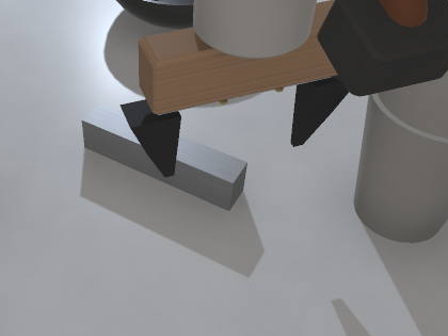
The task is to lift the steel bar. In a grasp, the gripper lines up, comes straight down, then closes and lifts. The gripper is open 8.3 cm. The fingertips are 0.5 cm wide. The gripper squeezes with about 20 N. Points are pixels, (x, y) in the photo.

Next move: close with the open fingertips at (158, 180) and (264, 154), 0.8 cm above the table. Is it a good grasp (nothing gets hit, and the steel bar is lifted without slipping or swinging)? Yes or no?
No
